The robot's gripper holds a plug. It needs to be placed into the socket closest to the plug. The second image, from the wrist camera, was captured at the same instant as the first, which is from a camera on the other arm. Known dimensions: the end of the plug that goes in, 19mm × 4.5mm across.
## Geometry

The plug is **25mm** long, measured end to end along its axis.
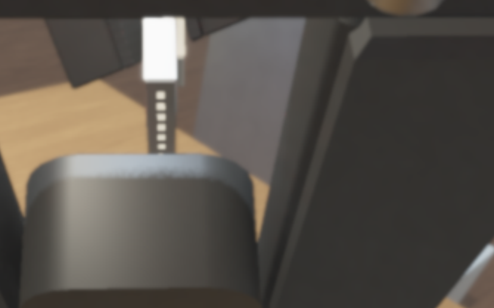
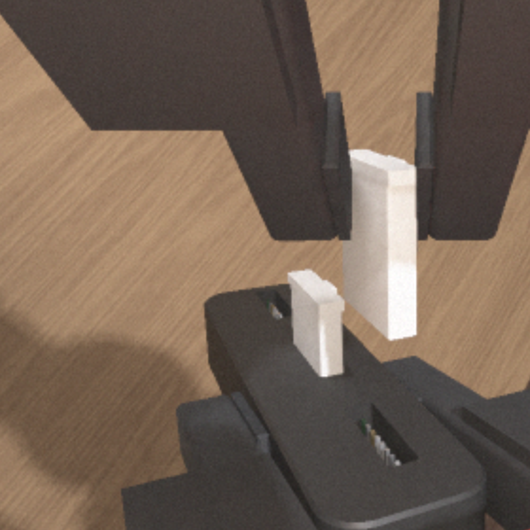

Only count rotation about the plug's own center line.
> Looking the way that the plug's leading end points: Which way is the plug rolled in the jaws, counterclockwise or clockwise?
Counterclockwise
